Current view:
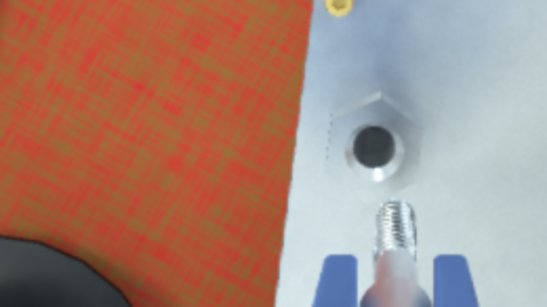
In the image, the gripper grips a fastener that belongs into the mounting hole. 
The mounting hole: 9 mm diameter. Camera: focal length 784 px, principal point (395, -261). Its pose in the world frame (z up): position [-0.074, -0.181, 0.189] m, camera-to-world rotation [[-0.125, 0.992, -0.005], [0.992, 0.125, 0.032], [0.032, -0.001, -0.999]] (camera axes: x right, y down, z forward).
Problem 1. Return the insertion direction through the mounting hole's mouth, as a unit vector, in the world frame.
[0.00, 0.00, -1.00]

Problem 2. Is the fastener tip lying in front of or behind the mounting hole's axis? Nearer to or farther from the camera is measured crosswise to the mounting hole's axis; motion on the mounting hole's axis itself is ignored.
Behind

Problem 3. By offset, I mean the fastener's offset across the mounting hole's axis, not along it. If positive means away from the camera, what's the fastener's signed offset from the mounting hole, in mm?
+8 mm

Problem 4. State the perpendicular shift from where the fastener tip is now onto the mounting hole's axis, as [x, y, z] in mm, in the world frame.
[-7.5, -5.1, 0.0]

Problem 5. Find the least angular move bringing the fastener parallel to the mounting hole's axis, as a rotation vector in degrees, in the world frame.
[-2, 0, 0]

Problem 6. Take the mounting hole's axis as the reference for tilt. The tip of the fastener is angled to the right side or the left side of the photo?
It is angled to the right side.

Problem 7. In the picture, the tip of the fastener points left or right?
right

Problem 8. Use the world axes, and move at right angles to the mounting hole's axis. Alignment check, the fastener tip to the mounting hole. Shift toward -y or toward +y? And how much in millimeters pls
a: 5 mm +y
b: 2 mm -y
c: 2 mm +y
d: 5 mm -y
d

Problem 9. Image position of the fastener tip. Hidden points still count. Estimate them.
(395, 216)

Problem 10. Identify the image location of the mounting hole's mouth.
(374, 151)

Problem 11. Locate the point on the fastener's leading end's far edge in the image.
(396, 236)

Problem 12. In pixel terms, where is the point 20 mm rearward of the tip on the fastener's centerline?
(395, 287)

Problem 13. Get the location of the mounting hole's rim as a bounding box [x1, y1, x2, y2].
[352, 129, 395, 172]

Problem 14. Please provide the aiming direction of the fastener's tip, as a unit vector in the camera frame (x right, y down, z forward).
[0.00, 0.00, 1.00]

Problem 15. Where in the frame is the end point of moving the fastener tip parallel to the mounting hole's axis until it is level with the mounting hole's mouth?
(394, 189)
